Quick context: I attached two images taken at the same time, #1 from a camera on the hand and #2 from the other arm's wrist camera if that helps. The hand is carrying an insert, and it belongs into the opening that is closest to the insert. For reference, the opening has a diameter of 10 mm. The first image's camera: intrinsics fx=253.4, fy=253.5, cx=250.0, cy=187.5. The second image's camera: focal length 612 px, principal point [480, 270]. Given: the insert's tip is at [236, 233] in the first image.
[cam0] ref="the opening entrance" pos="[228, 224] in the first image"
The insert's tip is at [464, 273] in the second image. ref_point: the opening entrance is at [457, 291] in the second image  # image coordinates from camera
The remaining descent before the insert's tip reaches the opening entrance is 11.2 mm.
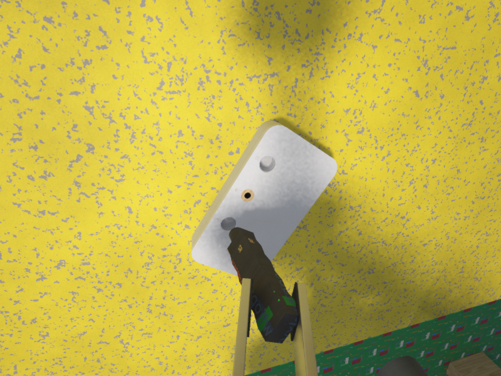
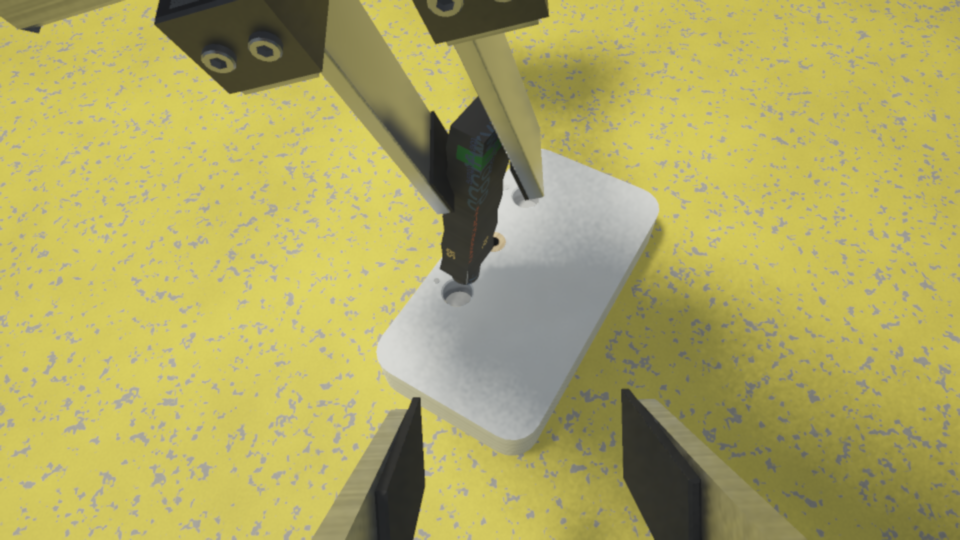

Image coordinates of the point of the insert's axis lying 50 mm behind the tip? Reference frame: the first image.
[266, 294]
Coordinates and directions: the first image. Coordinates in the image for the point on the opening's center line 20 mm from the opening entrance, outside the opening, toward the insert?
[233, 242]
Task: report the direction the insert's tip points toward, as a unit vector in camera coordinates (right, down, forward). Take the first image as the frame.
[-0.32, -0.39, 0.86]
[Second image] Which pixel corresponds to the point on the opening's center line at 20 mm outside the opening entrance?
[453, 258]
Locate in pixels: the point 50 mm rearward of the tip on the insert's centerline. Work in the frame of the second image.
[477, 166]
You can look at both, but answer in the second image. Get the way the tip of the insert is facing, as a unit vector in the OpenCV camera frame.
[-0.09, 0.53, 0.84]
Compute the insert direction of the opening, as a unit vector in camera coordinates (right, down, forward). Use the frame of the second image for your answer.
[0.03, 0.53, 0.85]
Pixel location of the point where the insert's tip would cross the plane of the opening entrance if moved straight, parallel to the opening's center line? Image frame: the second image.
[466, 290]
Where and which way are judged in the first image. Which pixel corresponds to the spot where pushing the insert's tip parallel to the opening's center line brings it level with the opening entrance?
[233, 223]
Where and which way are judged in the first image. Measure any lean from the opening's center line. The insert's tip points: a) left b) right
a
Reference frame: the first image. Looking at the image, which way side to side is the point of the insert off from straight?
Left
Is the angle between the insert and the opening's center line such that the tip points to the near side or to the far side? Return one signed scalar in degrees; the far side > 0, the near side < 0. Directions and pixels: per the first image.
-1
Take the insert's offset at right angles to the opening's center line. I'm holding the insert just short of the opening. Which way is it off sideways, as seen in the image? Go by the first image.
Right.
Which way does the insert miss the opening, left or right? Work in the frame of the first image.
right
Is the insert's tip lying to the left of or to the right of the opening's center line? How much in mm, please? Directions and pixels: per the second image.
Right, 3.1 mm
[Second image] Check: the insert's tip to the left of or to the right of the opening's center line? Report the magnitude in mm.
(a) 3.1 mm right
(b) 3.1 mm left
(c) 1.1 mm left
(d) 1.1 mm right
a
